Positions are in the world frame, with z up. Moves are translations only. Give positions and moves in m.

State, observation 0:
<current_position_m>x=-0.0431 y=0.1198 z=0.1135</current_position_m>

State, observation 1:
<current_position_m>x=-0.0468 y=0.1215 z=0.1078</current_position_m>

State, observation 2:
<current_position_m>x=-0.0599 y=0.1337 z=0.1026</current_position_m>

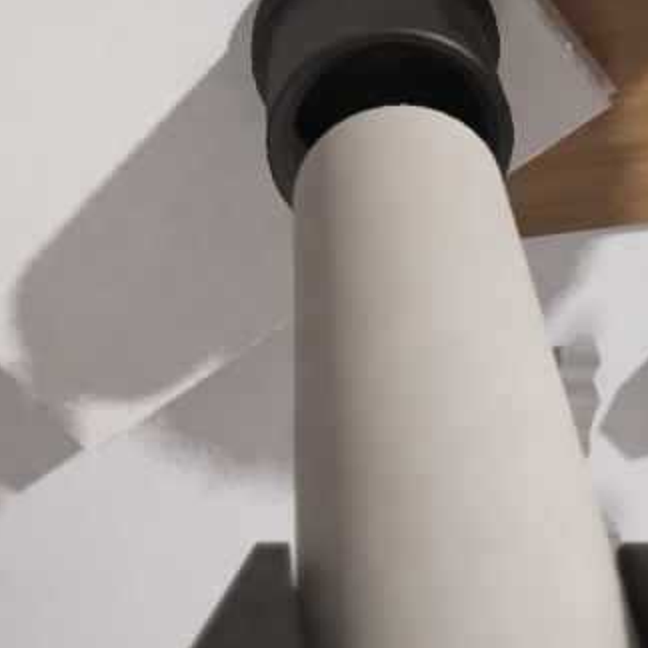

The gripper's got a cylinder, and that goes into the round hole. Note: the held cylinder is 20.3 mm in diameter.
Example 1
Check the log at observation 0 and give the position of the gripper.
x=-0.0431 y=0.1198 z=0.1135
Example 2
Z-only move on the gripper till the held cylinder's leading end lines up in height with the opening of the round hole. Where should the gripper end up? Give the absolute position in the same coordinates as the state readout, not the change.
x=-0.0599 y=0.1337 z=0.0920
